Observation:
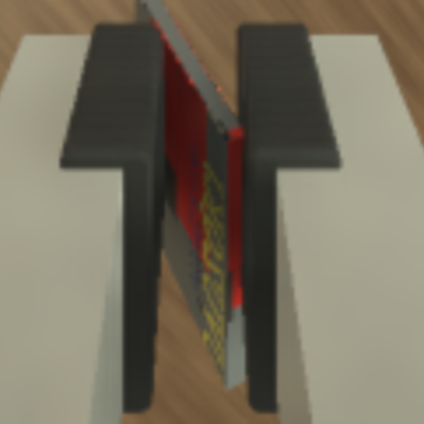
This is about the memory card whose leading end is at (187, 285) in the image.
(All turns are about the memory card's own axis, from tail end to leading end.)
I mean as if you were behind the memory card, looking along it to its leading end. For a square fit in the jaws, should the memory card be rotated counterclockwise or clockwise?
clockwise

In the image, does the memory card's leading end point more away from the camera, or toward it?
away

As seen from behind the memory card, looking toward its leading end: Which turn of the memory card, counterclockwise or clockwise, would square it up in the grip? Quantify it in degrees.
25° clockwise

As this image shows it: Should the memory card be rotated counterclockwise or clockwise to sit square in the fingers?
clockwise
